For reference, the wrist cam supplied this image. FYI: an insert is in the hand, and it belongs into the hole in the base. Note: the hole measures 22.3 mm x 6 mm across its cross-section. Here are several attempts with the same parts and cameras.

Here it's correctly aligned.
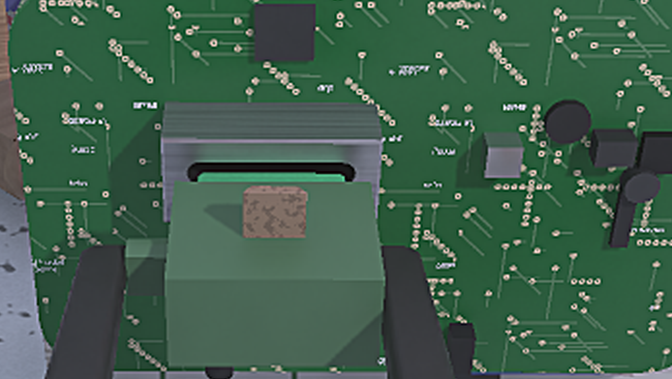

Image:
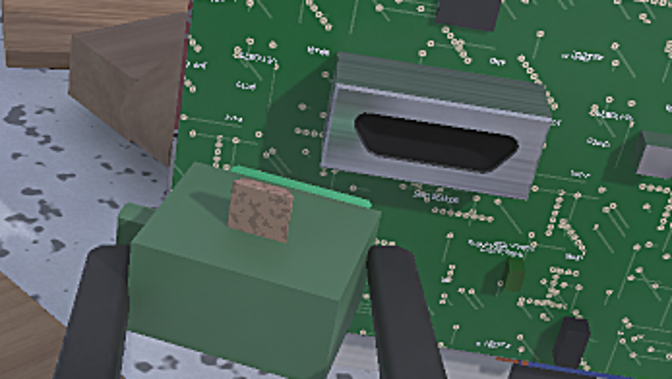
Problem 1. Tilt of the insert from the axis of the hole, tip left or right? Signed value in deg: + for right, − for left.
13
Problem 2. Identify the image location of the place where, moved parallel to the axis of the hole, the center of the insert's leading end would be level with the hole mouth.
(303, 167)
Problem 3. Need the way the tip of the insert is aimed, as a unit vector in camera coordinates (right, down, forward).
[0.30, -0.50, 0.82]

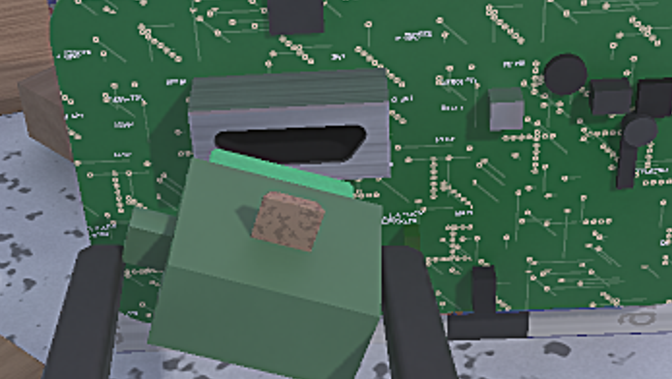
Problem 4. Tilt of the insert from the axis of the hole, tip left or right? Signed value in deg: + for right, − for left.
2
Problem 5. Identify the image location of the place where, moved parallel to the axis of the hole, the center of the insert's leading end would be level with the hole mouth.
(283, 108)
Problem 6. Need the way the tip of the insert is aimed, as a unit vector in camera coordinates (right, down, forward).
[0.08, -0.63, 0.77]

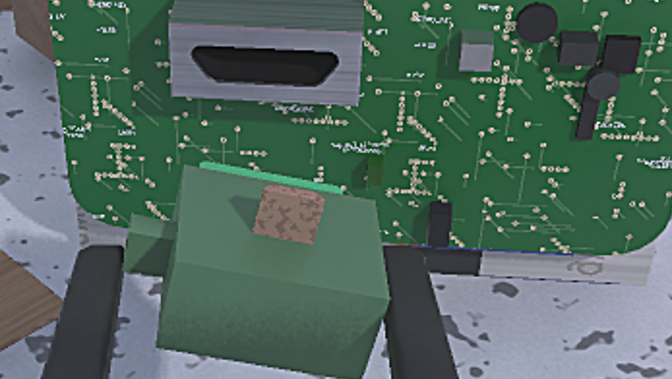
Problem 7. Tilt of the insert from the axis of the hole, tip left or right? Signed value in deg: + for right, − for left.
-4
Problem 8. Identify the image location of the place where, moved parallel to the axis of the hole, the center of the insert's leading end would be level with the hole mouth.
(284, 68)
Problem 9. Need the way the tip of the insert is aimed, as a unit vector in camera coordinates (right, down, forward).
[-0.01, -0.57, 0.82]
